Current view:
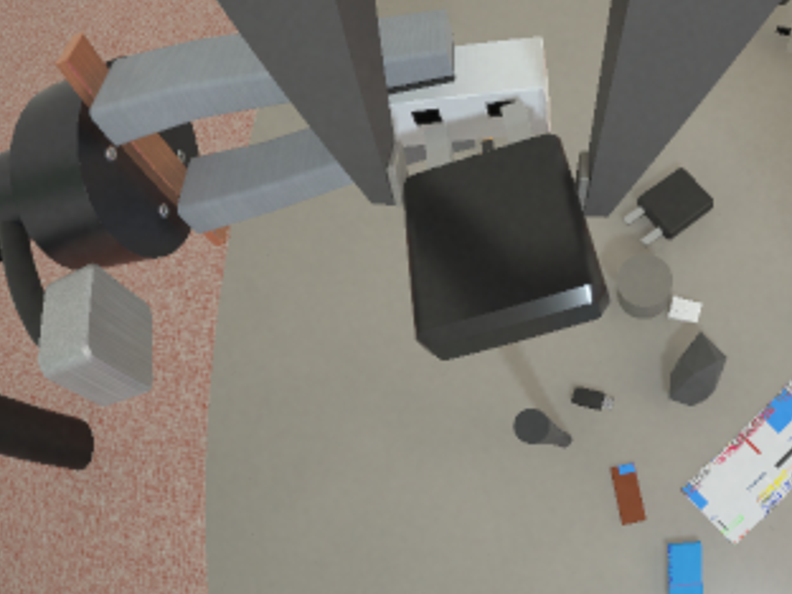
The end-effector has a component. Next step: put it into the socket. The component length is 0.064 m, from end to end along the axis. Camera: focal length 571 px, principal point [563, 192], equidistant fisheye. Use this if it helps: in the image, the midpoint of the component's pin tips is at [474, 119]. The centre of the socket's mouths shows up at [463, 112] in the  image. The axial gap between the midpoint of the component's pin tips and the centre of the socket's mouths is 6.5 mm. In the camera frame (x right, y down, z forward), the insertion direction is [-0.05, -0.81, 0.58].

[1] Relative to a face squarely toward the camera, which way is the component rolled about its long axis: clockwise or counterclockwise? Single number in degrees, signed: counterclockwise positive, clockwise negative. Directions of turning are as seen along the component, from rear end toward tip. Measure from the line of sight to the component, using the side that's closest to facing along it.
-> 10
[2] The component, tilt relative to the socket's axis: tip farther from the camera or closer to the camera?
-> farther
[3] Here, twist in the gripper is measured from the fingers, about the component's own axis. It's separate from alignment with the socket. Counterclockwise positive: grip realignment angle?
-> -15°
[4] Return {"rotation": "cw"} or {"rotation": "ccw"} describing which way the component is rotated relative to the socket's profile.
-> {"rotation": "ccw"}
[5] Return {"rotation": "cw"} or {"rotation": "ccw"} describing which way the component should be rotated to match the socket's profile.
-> {"rotation": "cw"}
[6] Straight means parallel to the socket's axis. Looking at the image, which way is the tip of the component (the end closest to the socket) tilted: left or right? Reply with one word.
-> left
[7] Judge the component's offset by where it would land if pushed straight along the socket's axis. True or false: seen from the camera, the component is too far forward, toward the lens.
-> True
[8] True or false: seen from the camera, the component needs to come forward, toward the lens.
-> False
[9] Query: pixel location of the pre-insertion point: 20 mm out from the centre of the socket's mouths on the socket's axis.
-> [459, 167]
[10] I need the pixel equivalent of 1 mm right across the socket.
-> 3.5
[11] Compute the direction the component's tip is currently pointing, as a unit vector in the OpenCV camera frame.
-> [-0.22, -0.76, 0.60]
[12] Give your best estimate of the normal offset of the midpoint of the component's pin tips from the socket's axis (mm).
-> 6 mm
